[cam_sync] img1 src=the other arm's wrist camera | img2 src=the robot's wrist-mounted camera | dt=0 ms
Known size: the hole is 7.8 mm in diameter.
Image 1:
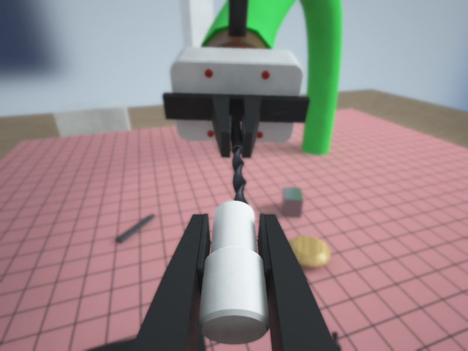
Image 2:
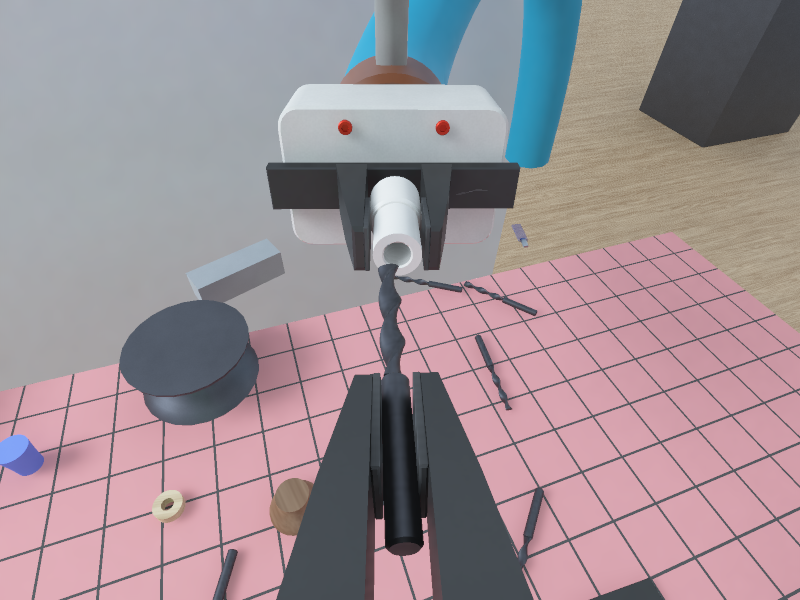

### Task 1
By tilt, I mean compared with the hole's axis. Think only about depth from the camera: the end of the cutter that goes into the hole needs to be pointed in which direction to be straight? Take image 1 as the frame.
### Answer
Away from the camera
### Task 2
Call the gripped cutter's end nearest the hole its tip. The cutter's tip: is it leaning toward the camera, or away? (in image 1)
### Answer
toward
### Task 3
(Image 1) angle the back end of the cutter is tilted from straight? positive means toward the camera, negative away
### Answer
-2°
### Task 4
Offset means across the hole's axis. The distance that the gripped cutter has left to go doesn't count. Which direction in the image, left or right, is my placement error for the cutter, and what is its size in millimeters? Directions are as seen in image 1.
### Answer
Right, 3 mm
